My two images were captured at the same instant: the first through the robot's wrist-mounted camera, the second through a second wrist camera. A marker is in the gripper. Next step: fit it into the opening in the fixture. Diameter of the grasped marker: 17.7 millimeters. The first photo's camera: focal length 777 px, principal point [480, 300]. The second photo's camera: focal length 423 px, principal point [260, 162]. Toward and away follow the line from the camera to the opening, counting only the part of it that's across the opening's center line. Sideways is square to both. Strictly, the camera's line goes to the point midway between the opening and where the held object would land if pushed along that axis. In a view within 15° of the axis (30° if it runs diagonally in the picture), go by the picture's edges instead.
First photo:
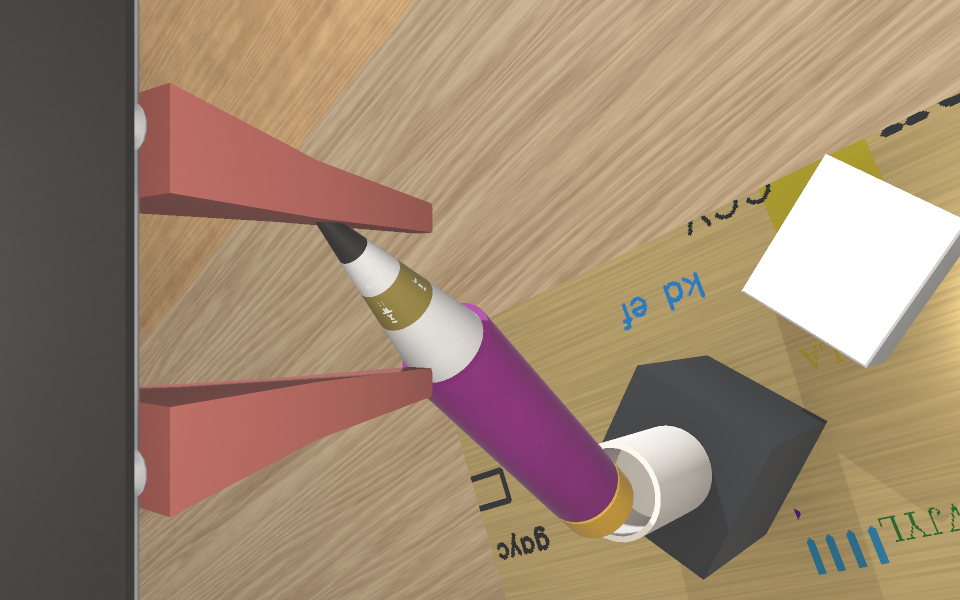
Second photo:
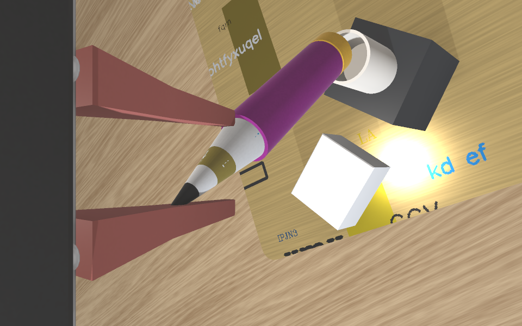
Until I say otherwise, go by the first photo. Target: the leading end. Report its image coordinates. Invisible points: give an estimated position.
[598, 502]
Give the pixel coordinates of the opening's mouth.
[614, 491]
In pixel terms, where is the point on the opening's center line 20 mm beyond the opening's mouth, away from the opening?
[571, 509]
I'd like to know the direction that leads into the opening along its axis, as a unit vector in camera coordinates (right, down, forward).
[0.62, 0.00, 0.79]
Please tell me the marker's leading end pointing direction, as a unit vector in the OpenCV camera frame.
[0.49, 0.57, 0.66]
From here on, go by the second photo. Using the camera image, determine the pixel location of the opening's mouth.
[344, 57]
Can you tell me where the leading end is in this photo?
[332, 51]
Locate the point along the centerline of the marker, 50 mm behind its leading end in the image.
[273, 109]
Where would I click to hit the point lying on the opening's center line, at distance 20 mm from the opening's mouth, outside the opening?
[321, 47]
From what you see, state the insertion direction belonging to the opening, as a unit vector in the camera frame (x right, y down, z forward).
[0.62, 0.00, 0.79]
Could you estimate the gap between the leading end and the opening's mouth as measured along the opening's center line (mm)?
9.0 mm
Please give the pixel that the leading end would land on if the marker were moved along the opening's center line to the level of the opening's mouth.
[342, 55]
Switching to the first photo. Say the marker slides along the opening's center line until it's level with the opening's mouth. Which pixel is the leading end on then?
[617, 495]
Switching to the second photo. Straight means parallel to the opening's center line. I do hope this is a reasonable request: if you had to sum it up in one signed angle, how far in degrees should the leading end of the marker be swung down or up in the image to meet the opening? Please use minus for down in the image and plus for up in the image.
-31°
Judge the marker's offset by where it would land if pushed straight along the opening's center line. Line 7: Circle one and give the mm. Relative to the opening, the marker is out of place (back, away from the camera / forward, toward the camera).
Back, away from the camera, 0.9 mm
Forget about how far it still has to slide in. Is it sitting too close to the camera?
No
